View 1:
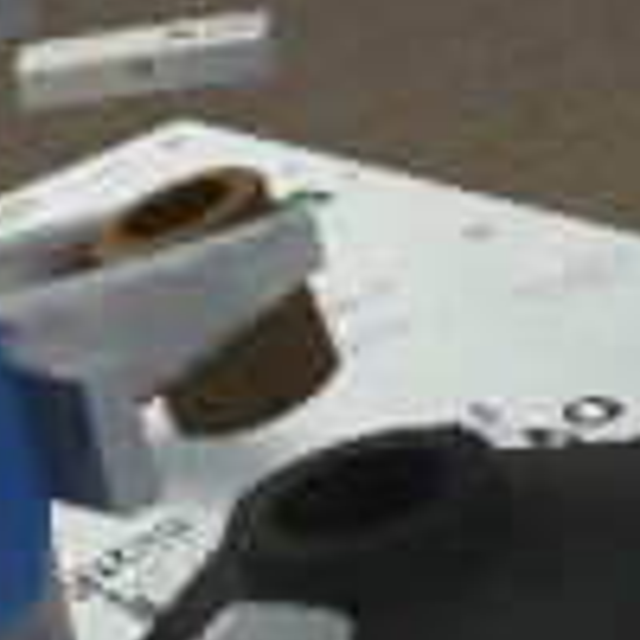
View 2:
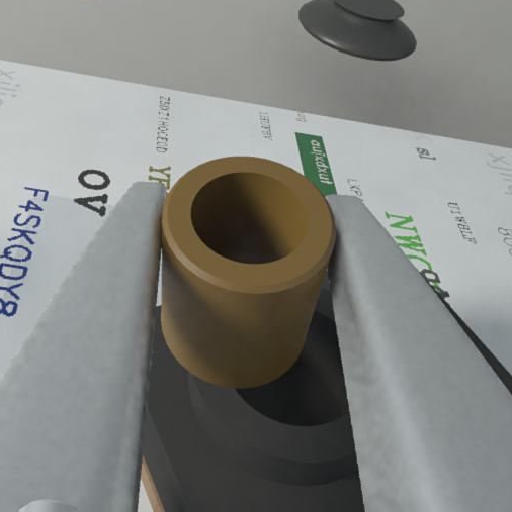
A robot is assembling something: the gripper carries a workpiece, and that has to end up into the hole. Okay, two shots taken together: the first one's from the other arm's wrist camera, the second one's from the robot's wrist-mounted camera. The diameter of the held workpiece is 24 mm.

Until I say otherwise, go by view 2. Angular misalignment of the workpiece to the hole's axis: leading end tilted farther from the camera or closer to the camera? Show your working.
If it were straight, the workpiece would be seen about 37° from end-on
It's seen about 31° from end-on
Its tail end leans 37 - 31 = 6° closer to the camera, so its leading end points farther from the camera
=> farther

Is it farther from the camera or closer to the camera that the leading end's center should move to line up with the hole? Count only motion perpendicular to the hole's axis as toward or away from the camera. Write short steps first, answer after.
View 2: leading end at [233, 318], hole at [293, 360]
View 1: leading end at [256, 389], hole at [360, 490]
Let g be the gap along the axis, d the offset away from view 2's camera, and s the offset to the right in view 2
s ≈ -11.4 mm
In view 2 it looks 3.3 mm out along the axis: 0.57 g + 0.82 d + 0.06 s = 3.3
In view 1 it looks 16.8 mm out along the axis: 0.92 g + 0.15 d - 0.36 s = 16.8
Solving: g = 14.7 mm, d = -5.3 mm
=> farther
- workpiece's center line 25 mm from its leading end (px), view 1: [183, 225]
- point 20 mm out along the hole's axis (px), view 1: [317, 353]
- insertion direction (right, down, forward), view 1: [0.26, 0.89, 0.39]
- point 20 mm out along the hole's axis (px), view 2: [311, 290]
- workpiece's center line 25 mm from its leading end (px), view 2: [247, 225]
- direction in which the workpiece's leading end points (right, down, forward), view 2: [0.00, 0.71, 0.70]
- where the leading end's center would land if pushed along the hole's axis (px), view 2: [225, 368]
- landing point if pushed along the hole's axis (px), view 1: [288, 487]

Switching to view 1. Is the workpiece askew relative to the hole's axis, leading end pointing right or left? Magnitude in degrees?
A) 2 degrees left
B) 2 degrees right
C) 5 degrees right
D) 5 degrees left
C

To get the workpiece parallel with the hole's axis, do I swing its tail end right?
yes
